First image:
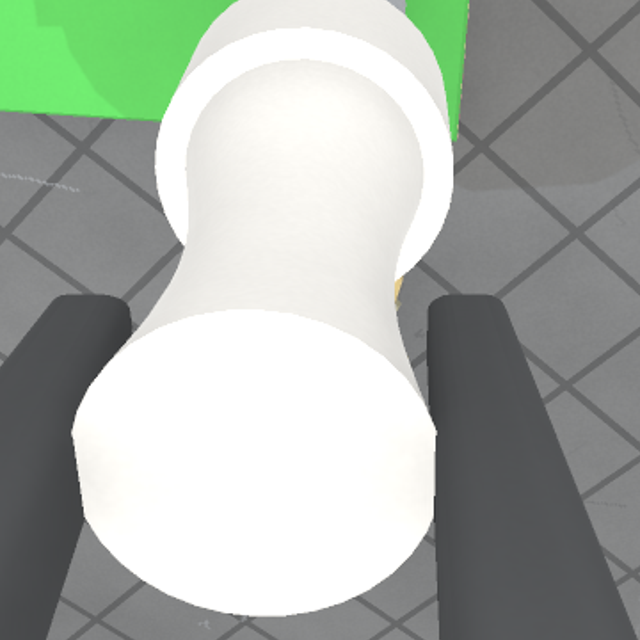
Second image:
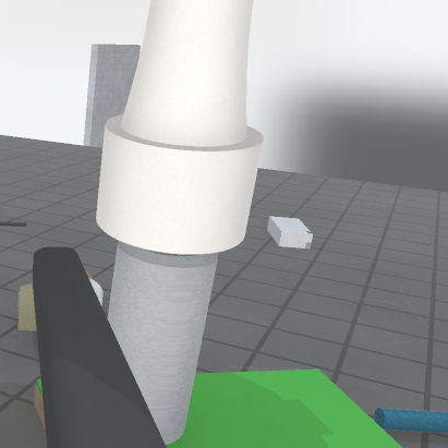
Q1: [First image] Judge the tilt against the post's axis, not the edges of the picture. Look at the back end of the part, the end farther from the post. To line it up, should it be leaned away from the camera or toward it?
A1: Away
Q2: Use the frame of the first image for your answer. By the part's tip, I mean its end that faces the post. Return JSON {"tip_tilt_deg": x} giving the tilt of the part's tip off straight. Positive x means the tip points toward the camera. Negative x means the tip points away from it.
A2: {"tip_tilt_deg": -2.2}
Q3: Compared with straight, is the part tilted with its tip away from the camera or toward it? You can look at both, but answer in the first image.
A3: It's tilted with its tip away from the camera.
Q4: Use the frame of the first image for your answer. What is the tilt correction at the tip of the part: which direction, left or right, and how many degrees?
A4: Right, 1.5°
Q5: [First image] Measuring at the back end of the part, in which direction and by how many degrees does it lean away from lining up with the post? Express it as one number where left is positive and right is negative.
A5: -1.5°
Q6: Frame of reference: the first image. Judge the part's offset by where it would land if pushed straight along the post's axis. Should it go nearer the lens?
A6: No
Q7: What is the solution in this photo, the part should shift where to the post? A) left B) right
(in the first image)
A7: A
